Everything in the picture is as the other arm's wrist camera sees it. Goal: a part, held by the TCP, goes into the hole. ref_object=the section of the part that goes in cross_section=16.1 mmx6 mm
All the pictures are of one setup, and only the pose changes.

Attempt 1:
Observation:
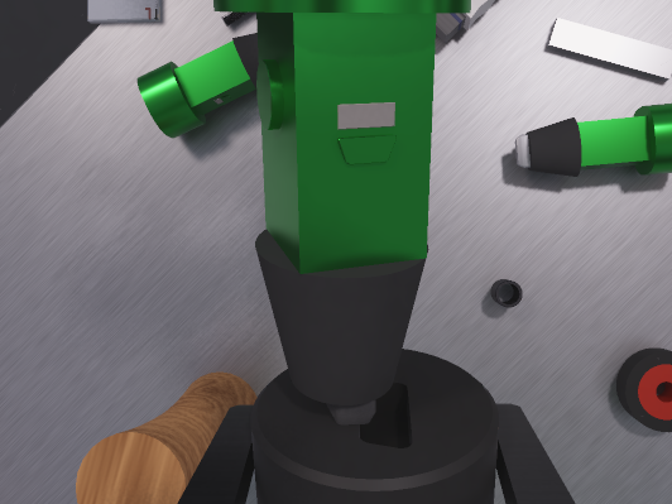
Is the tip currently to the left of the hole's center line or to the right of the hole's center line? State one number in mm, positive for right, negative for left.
-6.9
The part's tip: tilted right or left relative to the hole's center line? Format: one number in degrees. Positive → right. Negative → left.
-1
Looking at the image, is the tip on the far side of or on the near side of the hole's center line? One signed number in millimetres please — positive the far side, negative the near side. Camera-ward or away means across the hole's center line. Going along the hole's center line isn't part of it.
2.6
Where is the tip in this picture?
(341, 403)
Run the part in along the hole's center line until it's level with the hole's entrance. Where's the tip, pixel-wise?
(341, 404)
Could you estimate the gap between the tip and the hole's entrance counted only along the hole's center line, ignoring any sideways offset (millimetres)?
0.2

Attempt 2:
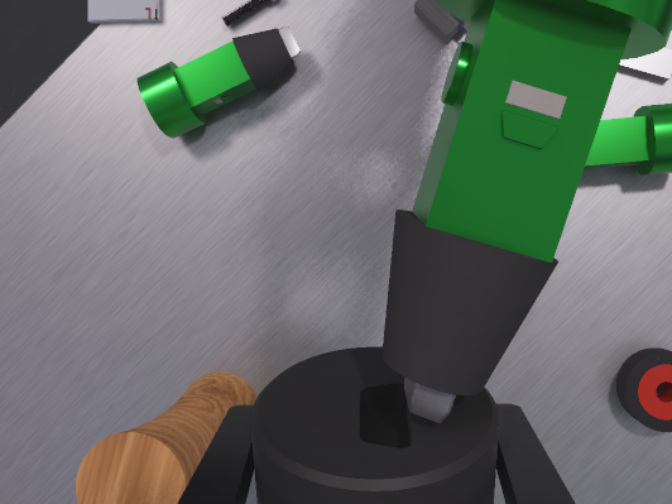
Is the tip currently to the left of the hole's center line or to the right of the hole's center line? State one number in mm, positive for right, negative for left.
5.8
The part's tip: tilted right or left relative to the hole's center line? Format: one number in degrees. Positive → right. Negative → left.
-16
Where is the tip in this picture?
(421, 402)
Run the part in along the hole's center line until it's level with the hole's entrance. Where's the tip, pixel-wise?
(421, 413)
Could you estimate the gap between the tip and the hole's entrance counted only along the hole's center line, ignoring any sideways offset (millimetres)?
2.1

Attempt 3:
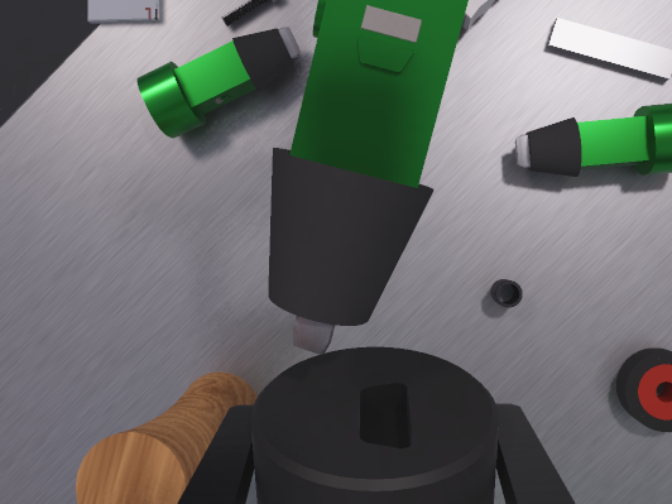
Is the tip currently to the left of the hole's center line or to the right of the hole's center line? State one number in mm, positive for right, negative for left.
-11.5
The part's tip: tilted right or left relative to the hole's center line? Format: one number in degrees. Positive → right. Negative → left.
-16
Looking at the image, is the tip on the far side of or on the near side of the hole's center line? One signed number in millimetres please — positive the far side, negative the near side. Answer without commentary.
4.3
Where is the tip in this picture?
(310, 338)
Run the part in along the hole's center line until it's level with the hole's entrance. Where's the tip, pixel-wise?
(313, 400)
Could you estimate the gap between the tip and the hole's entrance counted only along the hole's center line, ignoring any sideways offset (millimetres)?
11.4

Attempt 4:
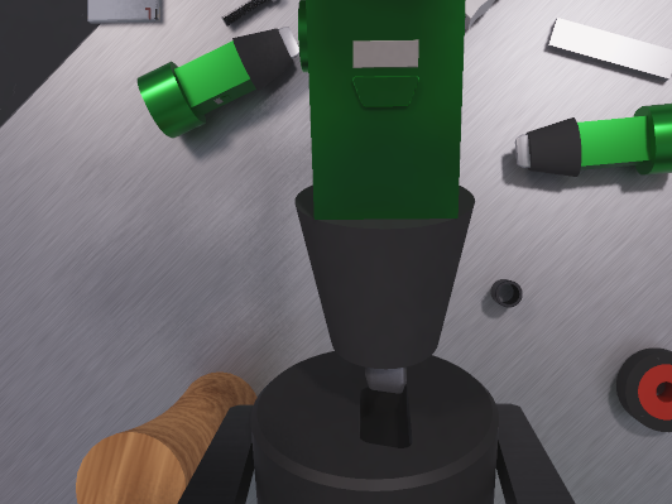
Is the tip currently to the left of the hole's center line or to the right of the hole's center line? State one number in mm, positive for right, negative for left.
0.1
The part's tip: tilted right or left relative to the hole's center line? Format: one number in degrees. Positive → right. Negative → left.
0
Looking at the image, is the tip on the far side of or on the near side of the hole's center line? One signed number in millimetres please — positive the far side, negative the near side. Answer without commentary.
-0.1
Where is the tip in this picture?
(384, 370)
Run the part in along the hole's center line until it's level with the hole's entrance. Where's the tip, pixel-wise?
(385, 413)
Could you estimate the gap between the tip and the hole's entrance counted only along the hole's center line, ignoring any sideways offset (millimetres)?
7.8
